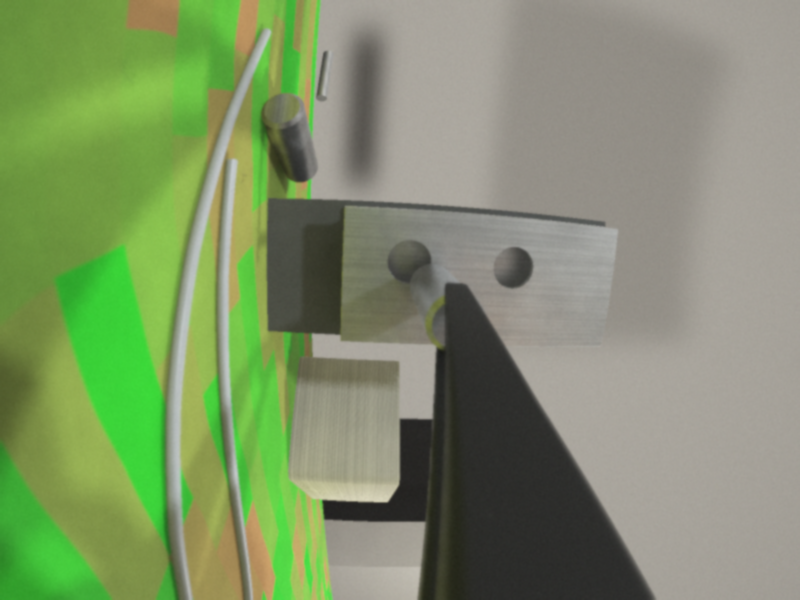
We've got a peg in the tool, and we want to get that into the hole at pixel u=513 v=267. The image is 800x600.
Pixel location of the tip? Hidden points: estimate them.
(431, 284)
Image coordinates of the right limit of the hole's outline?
(533, 268)
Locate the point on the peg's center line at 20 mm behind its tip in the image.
(437, 294)
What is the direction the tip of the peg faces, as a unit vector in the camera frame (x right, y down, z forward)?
[-0.05, -0.22, 0.97]
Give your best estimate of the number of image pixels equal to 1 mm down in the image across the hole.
2.0
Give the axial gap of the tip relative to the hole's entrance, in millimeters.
1.3
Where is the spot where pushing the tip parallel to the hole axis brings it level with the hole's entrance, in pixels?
(430, 284)
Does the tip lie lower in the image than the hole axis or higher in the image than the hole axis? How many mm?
7.8 mm lower
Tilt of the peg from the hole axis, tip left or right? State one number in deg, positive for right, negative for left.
0
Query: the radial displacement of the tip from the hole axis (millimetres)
41.5
